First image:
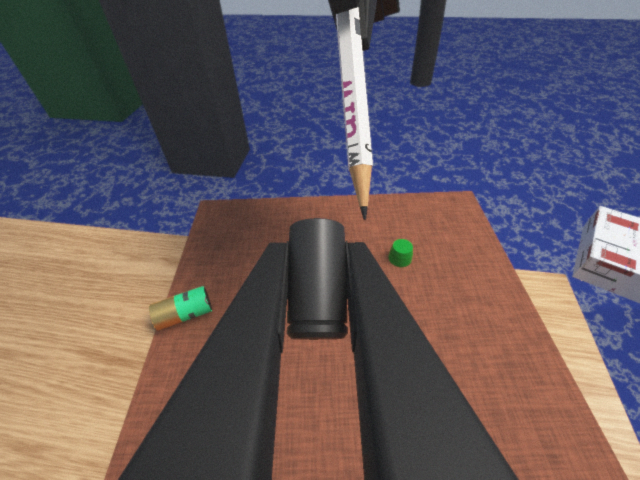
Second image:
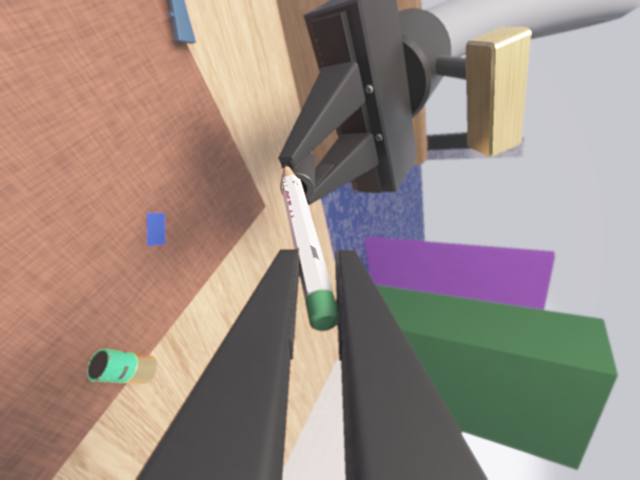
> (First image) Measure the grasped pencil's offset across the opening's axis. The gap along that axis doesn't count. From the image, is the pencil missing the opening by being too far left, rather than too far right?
No
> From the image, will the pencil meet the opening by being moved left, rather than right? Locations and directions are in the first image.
Yes
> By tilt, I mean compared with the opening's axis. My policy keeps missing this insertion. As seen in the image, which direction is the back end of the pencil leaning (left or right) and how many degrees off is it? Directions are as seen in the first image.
Left, 3 degrees
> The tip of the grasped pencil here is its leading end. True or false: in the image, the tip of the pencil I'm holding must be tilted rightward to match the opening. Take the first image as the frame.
False
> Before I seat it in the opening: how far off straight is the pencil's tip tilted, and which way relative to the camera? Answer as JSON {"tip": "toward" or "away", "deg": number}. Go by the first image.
{"tip": "away", "deg": 11}
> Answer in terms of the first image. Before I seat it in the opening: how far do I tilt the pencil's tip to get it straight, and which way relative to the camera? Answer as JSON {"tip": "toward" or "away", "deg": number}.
{"tip": "toward", "deg": 11}
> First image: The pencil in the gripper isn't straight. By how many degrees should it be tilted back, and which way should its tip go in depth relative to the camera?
11°, tip toward the camera
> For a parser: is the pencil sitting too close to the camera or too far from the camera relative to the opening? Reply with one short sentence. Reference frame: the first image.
It is too far from the camera.
